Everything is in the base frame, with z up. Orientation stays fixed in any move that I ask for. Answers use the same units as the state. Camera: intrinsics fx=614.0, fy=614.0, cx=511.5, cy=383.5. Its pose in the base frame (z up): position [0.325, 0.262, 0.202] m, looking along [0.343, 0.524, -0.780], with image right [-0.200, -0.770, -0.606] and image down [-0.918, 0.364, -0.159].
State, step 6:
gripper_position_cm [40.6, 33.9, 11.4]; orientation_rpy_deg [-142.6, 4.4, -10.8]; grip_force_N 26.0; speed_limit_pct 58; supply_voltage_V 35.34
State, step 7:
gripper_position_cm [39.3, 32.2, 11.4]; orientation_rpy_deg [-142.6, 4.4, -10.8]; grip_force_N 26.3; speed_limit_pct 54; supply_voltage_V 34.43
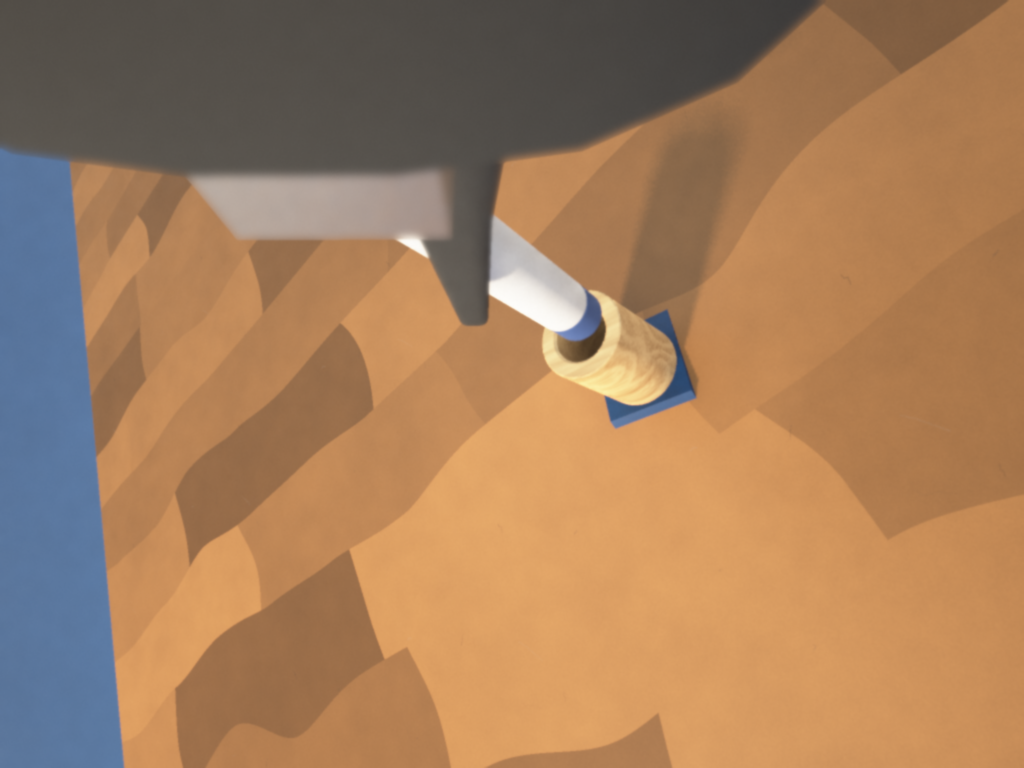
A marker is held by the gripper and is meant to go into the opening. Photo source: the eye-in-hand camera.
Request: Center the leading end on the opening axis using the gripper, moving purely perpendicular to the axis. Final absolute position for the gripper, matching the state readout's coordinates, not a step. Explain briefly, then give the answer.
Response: Now at [39.3, 32.2, 11.4]
Move by [0.9, 1.3, -0.1]
x: 39.3 + 0.9 = 40.2
y: 32.2 + 1.3 = 33.5
z: 11.4 - 0.1 = 11.3
Answer: [40.2, 33.5, 11.3]

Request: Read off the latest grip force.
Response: 26.3 N

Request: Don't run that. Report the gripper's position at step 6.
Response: [40.6, 33.9, 11.4]

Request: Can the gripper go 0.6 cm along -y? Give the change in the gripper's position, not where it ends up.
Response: [0.0, -0.6, 0.0]
